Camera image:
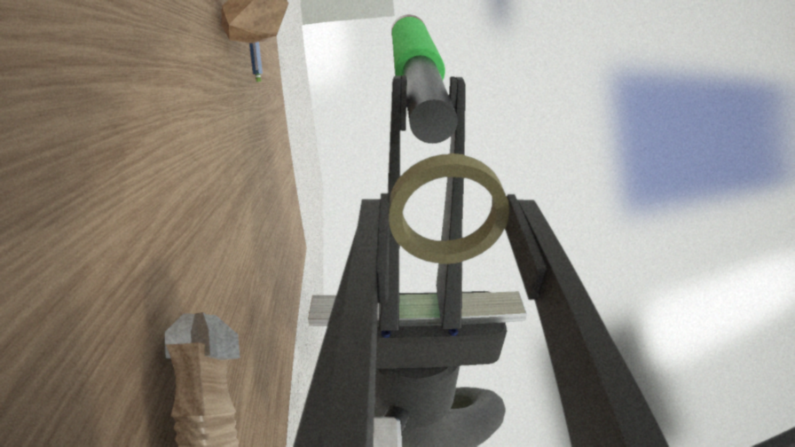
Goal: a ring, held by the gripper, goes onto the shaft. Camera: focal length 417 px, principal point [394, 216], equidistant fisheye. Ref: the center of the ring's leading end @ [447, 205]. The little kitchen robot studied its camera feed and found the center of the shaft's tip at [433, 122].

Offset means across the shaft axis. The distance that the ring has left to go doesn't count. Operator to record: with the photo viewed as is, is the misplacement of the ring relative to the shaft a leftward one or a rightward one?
Leftward

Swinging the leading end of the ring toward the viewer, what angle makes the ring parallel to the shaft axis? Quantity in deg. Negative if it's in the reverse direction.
+2

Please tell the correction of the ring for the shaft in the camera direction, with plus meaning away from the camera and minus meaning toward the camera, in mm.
-5.3 mm

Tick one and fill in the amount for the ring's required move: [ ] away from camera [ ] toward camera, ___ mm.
Toward camera, 5.3 mm

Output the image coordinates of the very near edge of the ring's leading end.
[435, 154]

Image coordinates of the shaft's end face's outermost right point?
[457, 116]

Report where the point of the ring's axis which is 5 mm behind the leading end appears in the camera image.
[449, 216]

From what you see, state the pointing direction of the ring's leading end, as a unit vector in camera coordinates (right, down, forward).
[0.00, -0.57, 0.82]

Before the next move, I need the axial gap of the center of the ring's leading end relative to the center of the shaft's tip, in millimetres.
41.1

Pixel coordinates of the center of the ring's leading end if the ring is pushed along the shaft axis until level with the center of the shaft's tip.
[432, 136]

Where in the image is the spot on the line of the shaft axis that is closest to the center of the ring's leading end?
[449, 187]

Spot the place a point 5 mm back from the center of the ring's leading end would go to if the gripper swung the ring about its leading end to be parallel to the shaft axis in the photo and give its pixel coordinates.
[449, 216]
